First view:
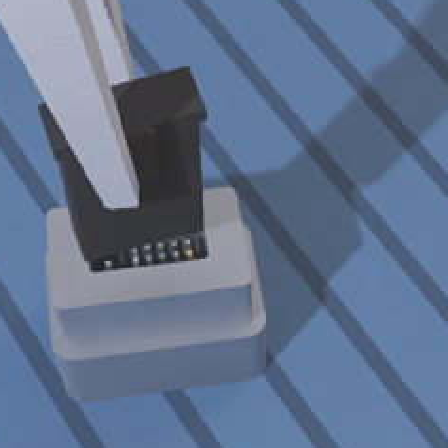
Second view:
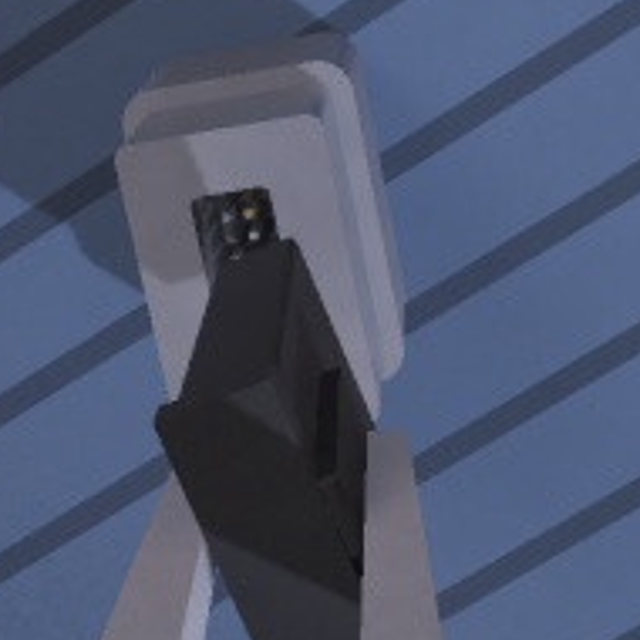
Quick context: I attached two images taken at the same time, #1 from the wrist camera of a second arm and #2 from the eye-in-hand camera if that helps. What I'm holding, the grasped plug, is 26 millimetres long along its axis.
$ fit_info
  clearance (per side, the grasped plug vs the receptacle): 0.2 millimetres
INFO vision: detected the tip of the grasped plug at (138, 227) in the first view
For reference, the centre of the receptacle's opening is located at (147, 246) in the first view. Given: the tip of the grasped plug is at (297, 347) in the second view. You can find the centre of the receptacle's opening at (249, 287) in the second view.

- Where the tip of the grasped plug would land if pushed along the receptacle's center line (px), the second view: (310, 284)
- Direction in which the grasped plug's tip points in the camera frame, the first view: [-0.03, 0.44, 0.90]
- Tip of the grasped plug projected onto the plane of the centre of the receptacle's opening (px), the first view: (146, 276)
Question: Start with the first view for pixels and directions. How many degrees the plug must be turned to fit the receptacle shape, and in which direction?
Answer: 11° clockwise
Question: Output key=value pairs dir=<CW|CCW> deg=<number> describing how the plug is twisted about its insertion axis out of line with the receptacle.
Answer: dir=CCW deg=11
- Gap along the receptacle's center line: 12 mm
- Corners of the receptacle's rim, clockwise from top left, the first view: (85, 234), (203, 219), (209, 258), (89, 273)
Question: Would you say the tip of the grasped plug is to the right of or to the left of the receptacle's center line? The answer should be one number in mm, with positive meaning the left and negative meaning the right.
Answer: 1
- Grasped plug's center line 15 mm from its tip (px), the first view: (129, 161)
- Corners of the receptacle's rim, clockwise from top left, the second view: (188, 198), (268, 185), (308, 373), (230, 386)
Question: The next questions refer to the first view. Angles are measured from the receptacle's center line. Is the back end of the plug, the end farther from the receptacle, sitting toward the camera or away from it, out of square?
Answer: Toward the camera
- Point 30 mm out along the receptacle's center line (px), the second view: (183, 483)
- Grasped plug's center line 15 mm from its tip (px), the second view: (286, 448)
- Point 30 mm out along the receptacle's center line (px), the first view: (125, 107)
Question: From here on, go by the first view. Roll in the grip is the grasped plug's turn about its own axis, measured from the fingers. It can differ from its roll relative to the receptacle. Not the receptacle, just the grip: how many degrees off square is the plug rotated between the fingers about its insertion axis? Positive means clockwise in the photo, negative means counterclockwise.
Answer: -20°
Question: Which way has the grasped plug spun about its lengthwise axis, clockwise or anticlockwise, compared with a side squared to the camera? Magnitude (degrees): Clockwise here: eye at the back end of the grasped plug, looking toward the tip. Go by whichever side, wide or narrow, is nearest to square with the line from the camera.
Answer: Anticlockwise, 11°
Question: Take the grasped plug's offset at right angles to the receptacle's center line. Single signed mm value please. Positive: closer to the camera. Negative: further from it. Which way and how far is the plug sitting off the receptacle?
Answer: 5
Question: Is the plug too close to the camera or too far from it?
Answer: Too close
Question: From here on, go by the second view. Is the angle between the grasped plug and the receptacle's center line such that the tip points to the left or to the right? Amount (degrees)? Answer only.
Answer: Left, 2°
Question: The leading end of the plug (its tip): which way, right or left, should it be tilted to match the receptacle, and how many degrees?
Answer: Right, 2°
